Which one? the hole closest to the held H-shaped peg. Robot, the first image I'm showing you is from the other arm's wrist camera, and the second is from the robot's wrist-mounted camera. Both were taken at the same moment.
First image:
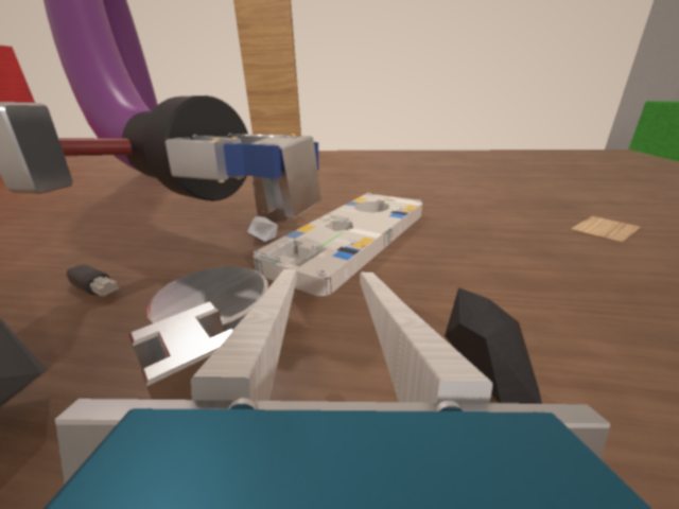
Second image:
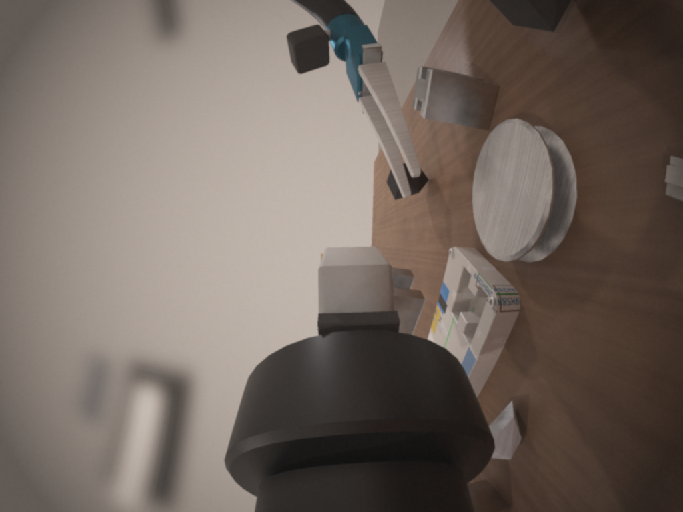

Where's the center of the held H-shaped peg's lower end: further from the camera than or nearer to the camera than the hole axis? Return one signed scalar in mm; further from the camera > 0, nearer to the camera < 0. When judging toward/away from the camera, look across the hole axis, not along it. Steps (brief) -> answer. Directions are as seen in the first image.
The first image: leading end at [291, 206], hole at [296, 251]
The second image: leading end at [411, 306], hole at [467, 305]
Let g be the gap along the axis, d the offset away from the first image's camera, and s the offset to the right in the first image
s ≈ -0.1 mm
In the first image it looks 35.2 mm out along the axis: 0.9 g + 0.43 d = 35.2
In the second image it looks 0.7 mm across the axis (down is positive): 0.99 d + 0.13 s = 0.7
Solving: g = 38.8 mm, d = 0.7 mm
Answer: +0.7
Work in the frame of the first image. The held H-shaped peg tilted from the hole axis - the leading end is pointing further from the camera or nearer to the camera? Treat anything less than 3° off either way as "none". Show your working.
If it were straight, the held H-shaped peg would be seen about 72° from end-on
It's seen about 68° from end-on
Its back end leans 72 - 68 = 4° nearer to the camera, so its leading end points further from the camera
Answer: Further
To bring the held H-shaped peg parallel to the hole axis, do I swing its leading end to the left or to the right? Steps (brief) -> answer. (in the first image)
Leading end at [291, 206]
50 mm back along its center line: [279, 140]
If it were straight, that would be at [284, 139]
The difference has a component of 5.6 px to the left
At about 1.44 px/mm, that's 5.6 / 1.44 = 3.9 mm
Its back end leans asin(3.9 / 50) = 4° that way, so its leading end points to the right
Answer: Left
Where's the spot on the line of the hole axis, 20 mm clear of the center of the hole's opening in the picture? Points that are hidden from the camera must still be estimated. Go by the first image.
[294, 229]
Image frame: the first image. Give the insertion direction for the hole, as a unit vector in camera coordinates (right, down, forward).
[0.03, 0.89, 0.45]
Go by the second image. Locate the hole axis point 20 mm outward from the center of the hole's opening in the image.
[439, 305]
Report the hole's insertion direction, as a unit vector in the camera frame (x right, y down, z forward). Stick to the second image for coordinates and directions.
[1.00, 0.04, 0.03]
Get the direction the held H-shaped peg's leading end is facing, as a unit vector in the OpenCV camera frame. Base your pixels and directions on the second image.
[0.99, 0.14, 0.08]
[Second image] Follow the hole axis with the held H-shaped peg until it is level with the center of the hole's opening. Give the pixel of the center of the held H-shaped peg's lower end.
[467, 306]
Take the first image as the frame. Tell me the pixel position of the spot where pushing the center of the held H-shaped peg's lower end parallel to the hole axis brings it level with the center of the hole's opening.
[296, 251]
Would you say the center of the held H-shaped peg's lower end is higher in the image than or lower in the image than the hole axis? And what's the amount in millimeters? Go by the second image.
Lower, 0.7 mm
